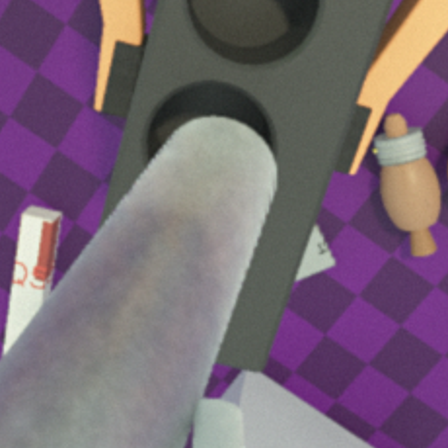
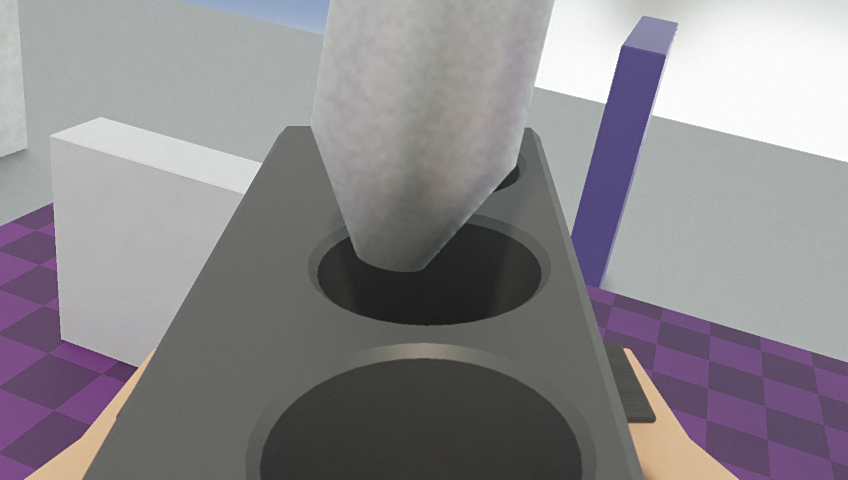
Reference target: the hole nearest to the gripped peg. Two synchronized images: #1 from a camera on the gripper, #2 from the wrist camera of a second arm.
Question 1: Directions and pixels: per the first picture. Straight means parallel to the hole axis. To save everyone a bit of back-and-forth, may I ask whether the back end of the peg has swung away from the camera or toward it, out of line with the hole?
Away

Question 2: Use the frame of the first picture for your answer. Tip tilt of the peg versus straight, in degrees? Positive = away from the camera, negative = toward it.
-5.4°

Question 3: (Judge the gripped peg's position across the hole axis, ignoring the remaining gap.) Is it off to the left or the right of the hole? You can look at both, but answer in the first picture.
right

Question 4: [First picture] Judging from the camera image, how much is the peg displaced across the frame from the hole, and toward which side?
5.8 mm toward the right

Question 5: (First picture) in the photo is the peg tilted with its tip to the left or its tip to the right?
right

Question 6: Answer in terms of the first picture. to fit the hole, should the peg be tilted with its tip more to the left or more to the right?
left
